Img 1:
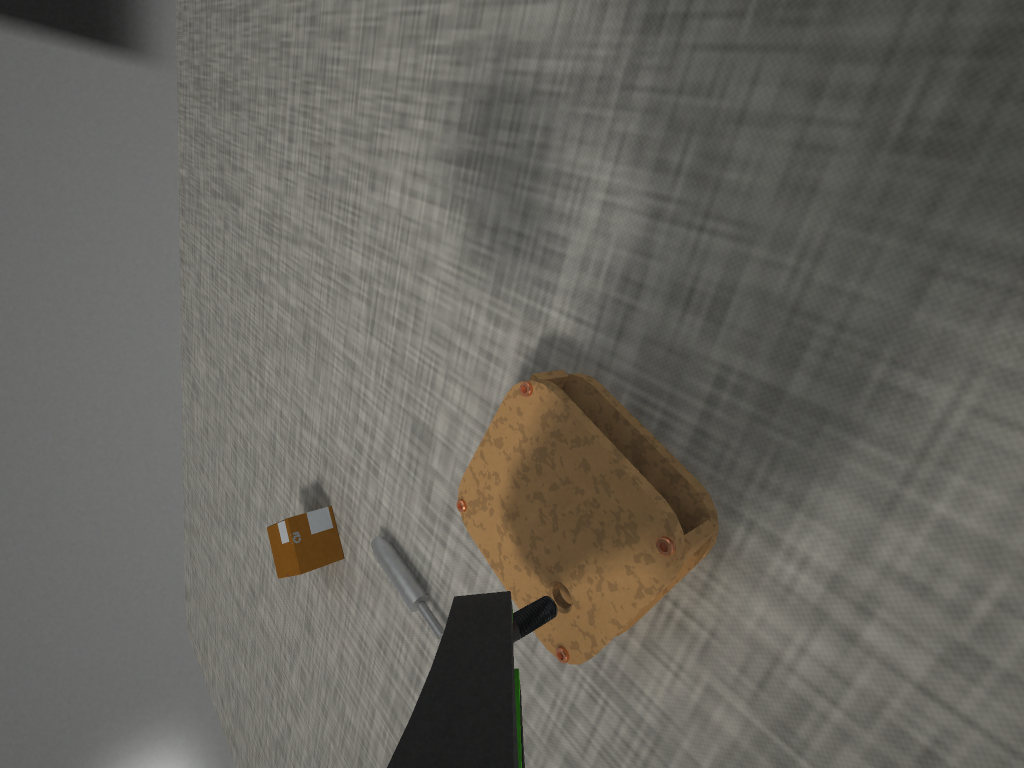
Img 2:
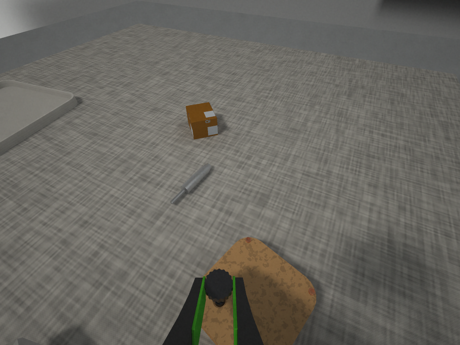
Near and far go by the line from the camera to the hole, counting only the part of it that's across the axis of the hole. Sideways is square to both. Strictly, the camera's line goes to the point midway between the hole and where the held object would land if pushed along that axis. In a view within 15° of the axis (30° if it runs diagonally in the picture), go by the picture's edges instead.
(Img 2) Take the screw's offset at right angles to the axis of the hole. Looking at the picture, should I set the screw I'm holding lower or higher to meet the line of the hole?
higher
